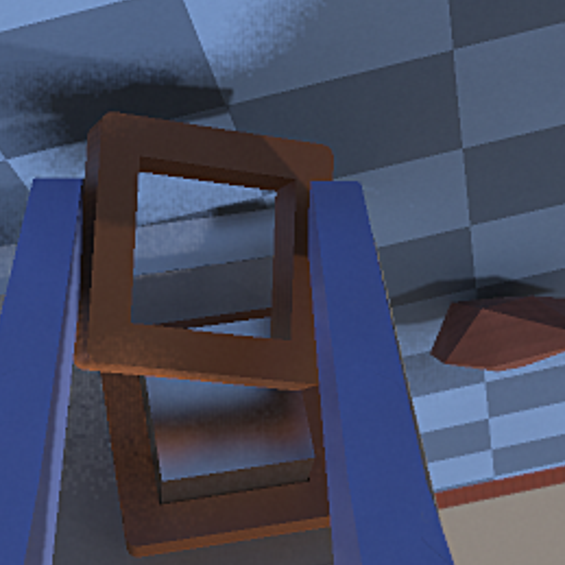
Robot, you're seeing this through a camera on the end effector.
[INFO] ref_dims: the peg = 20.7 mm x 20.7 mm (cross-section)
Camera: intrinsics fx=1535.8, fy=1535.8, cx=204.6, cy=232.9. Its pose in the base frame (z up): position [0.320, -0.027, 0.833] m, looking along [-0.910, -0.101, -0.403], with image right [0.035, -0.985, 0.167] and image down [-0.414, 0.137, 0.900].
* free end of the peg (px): [225, 395]
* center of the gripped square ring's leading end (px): [197, 259]
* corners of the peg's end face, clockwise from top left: [138, 336], [286, 314], [315, 457], [162, 481]
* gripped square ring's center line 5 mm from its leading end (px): [210, 251]
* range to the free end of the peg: 21.0 cm
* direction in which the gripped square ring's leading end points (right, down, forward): [-0.34, 0.21, 0.92]
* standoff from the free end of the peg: 14.8 mm
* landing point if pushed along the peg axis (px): [194, 301]
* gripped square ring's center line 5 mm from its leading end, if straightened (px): [198, 243]
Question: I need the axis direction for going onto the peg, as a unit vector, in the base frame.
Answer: [-1.00, 0.00, 0.00]
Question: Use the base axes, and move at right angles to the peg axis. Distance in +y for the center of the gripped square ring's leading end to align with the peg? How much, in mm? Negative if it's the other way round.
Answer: -2.0
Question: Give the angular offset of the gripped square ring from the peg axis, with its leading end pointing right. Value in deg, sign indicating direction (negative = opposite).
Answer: -19.1
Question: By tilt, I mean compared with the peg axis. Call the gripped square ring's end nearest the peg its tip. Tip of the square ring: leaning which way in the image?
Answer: Left
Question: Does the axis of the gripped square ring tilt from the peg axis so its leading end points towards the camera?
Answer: no
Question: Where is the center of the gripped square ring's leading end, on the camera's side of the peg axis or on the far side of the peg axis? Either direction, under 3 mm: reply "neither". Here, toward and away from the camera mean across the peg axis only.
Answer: far side
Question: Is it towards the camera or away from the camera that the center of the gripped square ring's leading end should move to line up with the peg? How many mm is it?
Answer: towards, 13.2 mm
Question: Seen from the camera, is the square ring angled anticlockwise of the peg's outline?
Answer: No
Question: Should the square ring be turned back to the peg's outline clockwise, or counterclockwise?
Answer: counterclockwise
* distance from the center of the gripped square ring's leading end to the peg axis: 14.4 mm
